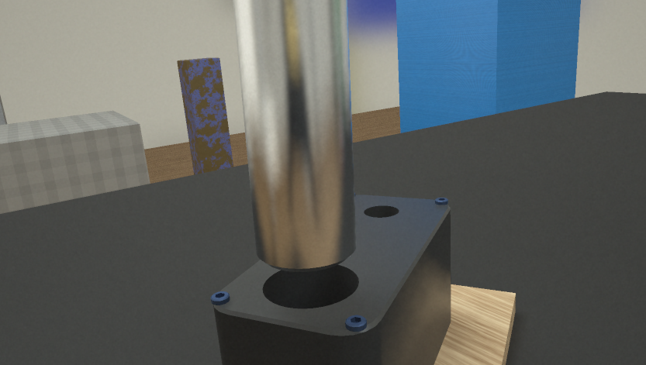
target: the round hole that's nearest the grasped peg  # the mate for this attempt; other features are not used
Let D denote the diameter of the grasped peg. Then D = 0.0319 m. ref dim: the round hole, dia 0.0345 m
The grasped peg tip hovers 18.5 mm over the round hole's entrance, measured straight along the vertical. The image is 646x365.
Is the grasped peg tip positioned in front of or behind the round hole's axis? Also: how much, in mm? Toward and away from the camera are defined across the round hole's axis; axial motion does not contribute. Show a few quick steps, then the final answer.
Lower end at (306, 252), round hole at (310, 283)
Gap along the axis ≈ 18.5 mm
Pushed straight in, it lands at (311, 304)
Its miss has a component of 20.7 px toward the viewer
Scale that way ≈ 1.41 px/mm
Offset = 20.7 / 1.41 = 14.7 mm
=> 14.7 mm in front
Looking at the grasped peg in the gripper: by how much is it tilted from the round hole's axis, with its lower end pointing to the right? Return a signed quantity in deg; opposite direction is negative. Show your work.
Lower end at (306, 252)
50 mm back along its center line: (296, 95)
If it were straight, that would be at (292, 95)
The difference has a component of 4.1 px to the right
At about 3.41 px/mm, that's 4.1 / 3.41 = 1.2 mm
Its back end leans asin(1.2 / 50) = 1° that way, so its lower end points to the left
=> -1
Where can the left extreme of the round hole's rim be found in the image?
(262, 288)
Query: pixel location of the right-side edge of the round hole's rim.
(358, 278)
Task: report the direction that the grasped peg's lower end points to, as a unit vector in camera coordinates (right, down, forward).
[0.05, 0.96, 0.26]
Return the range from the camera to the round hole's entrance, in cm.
18.4 cm
